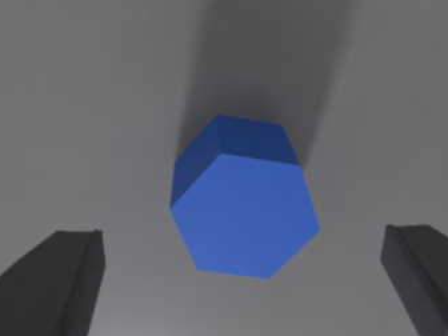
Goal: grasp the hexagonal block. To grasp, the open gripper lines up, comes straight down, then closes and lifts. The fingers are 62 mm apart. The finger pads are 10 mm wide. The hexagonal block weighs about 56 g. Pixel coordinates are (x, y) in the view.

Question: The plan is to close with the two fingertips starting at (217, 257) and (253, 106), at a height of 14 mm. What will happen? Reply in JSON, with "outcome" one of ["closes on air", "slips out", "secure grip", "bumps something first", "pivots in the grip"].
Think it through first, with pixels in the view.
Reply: Way in: clear.
The fingers overlap it by 24 mm from their tips.
Width at the pads: 43 mm
Once gripped, the pads press on it head-on.
Weight: about 56 g
Center of mass: (242, 194), 2 mm horizontally from the middle of where it's gripped
The pads can hold that.
Answer: {"outcome": "secure grip"}
